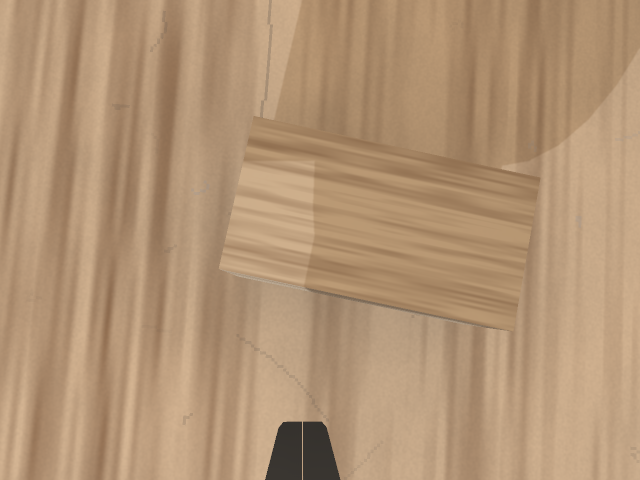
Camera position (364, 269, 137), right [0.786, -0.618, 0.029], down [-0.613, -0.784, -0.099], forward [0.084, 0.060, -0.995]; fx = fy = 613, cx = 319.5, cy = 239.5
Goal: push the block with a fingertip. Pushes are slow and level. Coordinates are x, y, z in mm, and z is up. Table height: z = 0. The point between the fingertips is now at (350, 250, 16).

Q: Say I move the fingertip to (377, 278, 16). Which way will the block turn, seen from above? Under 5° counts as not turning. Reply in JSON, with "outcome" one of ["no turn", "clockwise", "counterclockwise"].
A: {"outcome": "clockwise"}

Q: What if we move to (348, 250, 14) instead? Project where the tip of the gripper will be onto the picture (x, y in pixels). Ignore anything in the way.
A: (295, 430)

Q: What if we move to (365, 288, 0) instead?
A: (253, 230)

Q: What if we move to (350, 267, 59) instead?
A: (220, 390)

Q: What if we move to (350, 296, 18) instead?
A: (157, 240)
